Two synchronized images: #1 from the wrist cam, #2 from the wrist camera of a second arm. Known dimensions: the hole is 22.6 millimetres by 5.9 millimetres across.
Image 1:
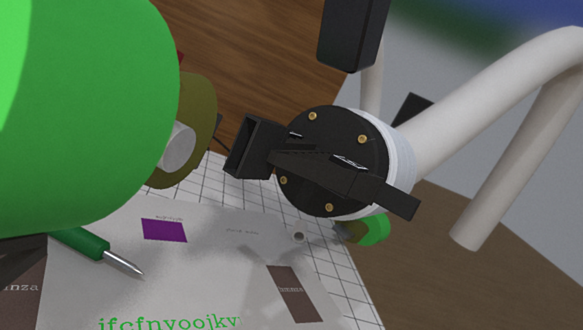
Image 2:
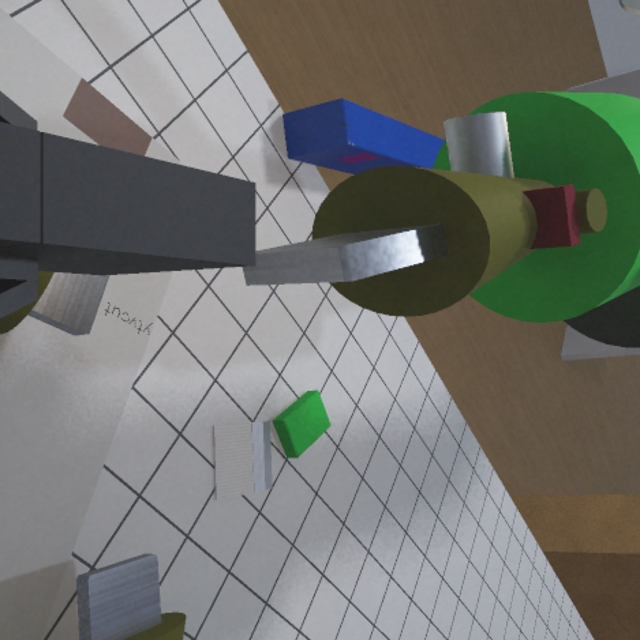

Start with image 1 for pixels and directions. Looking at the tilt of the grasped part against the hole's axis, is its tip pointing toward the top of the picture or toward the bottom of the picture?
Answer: Down

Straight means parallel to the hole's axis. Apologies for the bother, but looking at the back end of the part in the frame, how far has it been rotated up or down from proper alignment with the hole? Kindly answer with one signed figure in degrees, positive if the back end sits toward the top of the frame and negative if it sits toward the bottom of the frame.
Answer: +3°

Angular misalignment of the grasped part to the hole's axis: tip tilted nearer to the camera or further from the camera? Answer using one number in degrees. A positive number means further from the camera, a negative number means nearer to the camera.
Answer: 17

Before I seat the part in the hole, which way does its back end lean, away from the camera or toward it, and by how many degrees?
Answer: Toward the camera, by 17 degrees.

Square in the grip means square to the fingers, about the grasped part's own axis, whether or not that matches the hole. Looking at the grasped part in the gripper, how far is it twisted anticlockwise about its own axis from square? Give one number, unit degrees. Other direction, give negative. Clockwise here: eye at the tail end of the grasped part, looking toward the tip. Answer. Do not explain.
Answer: -26

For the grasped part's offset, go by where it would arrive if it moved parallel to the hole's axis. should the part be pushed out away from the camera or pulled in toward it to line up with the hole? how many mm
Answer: pulled in toward the camera, 2.5 mm

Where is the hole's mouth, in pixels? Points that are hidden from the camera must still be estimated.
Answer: (240, 145)

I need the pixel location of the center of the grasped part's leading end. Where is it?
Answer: (205, 139)

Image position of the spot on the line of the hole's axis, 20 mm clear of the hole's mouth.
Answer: (204, 139)

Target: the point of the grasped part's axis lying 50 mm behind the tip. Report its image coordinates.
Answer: (100, 111)

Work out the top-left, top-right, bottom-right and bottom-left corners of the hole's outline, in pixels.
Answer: (246, 116), (257, 121), (234, 174), (224, 168)

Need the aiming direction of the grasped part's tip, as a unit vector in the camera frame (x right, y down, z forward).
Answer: [0.22, 0.05, 0.97]

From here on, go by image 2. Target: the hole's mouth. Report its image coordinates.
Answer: (176, 233)

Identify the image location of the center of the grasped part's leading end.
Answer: (288, 267)

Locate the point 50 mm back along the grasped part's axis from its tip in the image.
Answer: (505, 217)

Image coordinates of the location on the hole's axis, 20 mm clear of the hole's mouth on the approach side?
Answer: (309, 251)

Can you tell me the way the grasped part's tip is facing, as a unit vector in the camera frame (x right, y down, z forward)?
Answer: [-0.57, 0.26, -0.78]

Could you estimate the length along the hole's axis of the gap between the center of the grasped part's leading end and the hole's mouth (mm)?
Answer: 17.2 mm

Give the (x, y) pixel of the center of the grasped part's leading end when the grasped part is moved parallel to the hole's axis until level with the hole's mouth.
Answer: (171, 255)

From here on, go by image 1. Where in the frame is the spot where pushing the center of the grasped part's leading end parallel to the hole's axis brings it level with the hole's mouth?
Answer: (235, 145)

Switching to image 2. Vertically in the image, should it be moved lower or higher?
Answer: Higher

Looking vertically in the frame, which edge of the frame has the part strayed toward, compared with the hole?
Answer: The bottom edge
